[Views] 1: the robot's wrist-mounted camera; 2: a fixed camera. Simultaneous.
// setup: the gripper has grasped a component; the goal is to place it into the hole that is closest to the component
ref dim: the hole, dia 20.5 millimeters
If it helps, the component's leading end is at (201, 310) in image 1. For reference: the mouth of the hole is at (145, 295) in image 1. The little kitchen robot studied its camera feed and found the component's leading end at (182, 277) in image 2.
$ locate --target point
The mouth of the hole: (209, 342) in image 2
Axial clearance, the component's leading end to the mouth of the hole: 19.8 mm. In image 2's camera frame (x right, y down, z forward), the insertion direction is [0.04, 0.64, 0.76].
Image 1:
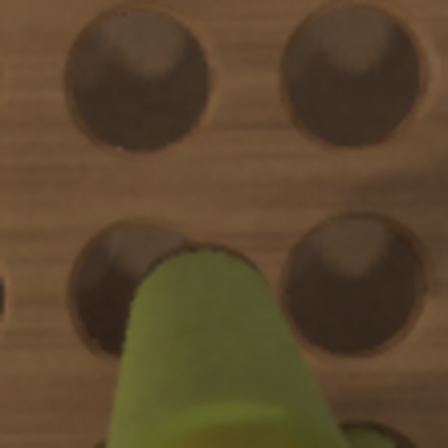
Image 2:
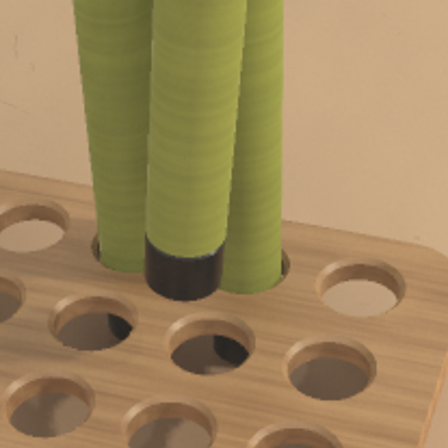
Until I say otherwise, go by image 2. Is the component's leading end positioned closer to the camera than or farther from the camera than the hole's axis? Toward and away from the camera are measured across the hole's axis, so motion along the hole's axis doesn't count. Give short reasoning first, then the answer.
Leading end at (182, 277), hole at (209, 342)
Gap along the axis ≈ 19.8 mm
Pushed straight in, it lands at (186, 338)
Its miss has a component of 5.2 px farther from the camera
Scale that way ≈ 2.75 px/mm
Offset = 5.2 / 2.75 = 1.9 mm
Final answer: farther

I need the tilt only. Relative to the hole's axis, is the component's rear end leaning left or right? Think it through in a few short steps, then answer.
Leading end at (182, 277)
50 mm back along its center line: (194, 101)
If it were straight, that would be at (172, 96)
The difference has a component of 21.0 px right
At about 4.7 px/mm, that's 21.0 / 4.7 = 4.5 mm
Its rear end leans asin(4.5 / 50) = 5° that way, so its leading end points left
Final answer: right

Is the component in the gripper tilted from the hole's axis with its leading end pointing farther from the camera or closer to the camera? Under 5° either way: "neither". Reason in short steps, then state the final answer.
If it were straight, the component would be seen about 50° from end-on
It's seen about 48° from end-on
Its rear end leans 50 - 48 = 2° closer to the camera, so its leading end points farther from the camera
Final answer: neither

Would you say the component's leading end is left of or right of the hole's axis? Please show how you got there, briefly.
Leading end at (182, 277), hole at (209, 342)
Gap along the axis ≈ 19.8 mm
Pushed straight in, it lands at (186, 338)
Its miss has a component of 22.4 px left
Scale that way ≈ 4.02 px/mm
Offset = 22.4 / 4.02 = 5.6 mm
Final answer: left
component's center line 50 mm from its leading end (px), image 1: (210, 369)
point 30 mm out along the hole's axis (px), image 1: (165, 322)
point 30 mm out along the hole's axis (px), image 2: (205, 247)
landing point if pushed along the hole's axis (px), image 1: (186, 293)
